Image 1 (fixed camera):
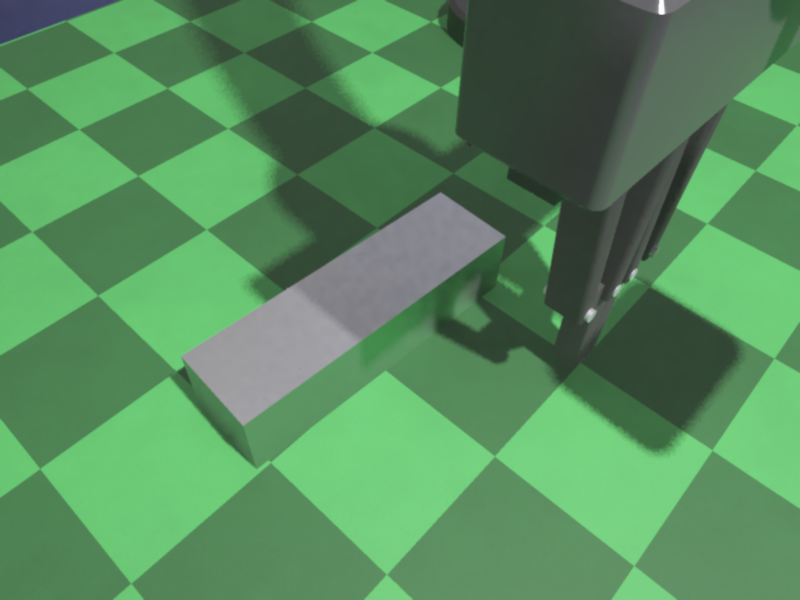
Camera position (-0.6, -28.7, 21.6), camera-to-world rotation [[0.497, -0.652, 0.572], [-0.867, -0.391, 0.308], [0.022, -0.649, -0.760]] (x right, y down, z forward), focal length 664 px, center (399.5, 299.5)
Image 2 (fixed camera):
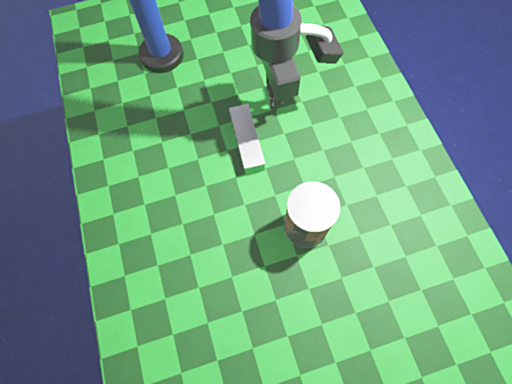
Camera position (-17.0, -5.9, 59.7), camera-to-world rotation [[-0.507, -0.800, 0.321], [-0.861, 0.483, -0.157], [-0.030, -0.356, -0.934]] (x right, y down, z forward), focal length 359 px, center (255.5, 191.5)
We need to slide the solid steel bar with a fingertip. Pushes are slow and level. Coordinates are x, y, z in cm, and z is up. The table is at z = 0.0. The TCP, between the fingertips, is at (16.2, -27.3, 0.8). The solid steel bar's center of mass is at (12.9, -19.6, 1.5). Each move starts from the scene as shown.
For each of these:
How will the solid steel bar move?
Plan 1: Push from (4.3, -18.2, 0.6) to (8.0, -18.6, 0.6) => It slides along with almost no turn.
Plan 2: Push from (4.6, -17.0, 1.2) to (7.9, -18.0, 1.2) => It slides along with almost no turn.
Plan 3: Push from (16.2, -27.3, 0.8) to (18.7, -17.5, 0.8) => It slides, and turns counterclockwise by about 40° (seen from above).
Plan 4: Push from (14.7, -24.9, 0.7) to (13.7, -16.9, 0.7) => It slides, and turns counterclockwise by about 30° (seen from above).
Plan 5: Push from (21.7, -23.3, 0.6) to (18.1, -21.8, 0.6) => It slides along with almost no turn.
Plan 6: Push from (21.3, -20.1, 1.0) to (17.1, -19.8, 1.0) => It slides along with almost no turn.
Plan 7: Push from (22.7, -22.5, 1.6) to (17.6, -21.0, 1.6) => It slides along with almost no turn.
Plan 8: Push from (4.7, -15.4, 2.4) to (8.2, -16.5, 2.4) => It slides along with almost no turn.
